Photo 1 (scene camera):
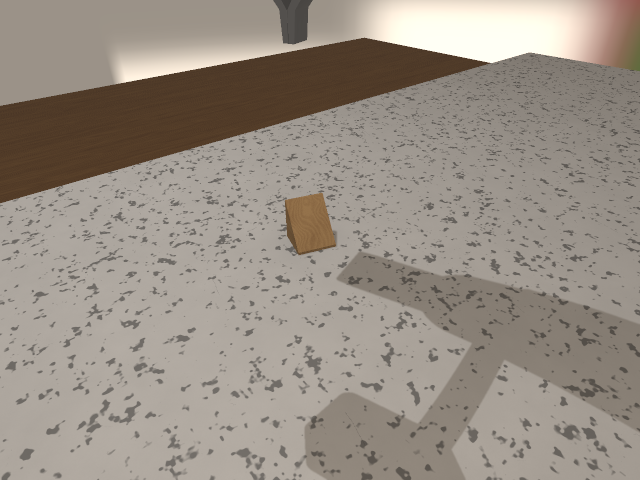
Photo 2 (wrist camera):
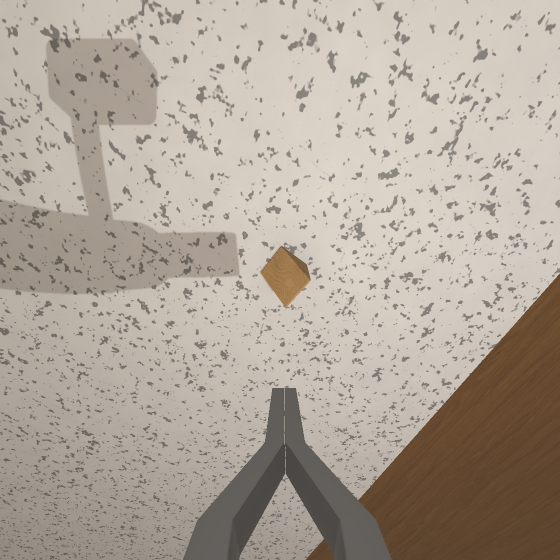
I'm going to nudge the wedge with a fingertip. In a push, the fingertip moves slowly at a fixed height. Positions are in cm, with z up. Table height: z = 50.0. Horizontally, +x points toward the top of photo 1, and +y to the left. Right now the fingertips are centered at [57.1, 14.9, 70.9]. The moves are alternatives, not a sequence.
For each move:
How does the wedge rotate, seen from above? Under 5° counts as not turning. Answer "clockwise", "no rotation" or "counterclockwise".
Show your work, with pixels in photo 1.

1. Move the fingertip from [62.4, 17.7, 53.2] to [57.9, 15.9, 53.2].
Center of mass: [308, 226]
Path: [279, 199] to [293, 220]
Looking along the push, its line passes 2.0 cm right of the center of mass.
Pushing on the right turns it counterclockwise.
Answer: counterclockwise

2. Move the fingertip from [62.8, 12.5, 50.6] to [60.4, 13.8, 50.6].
Center of mass: [308, 226]
Path: [325, 217] to [314, 228]
The line of the push goes through the center of mass.
The fingertip meets that side 47° from head-on, so it slides along it, and the force ends up left of the center of mass.
That turns it clockwise.
Answer: clockwise

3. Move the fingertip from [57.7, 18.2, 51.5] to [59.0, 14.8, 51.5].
Center of mass: [308, 226]
Path: [272, 235] to [304, 228]
The line of the push goes through the center of mass.
That leaves almost no lever to turn it.
Answer: no rotation

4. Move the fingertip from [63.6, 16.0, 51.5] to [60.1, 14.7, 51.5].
Center of mass: [308, 226]
Path: [295, 207] to [306, 223]
The line of the push goes through the center of mass.
That leaves almost no lever to turn it.
Answer: no rotation

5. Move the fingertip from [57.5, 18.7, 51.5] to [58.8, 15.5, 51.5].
Center of mass: [308, 226]
Path: [267, 236] to [298, 229]
The line of the push goes through the center of mass.
That leaves almost no lever to turn it.
Answer: no rotation
